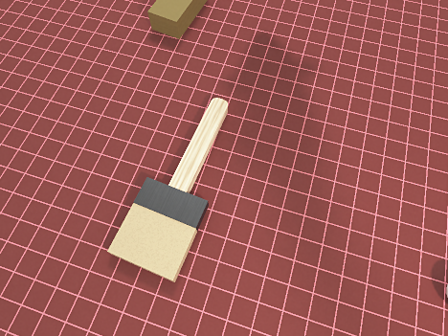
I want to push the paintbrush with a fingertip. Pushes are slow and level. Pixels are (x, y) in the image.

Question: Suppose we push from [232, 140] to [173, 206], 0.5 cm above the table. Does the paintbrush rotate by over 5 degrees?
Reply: No
